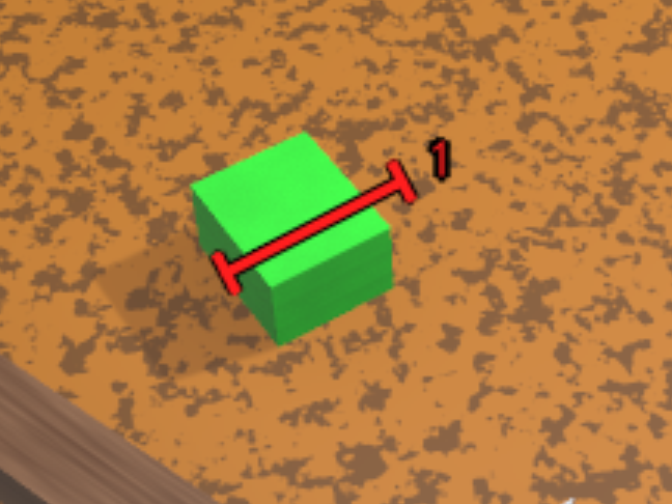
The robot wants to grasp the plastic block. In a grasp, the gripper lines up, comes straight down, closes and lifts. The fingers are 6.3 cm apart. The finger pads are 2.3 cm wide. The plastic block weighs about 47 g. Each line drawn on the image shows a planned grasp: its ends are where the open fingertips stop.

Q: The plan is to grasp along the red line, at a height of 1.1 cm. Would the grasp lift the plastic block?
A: Yes.
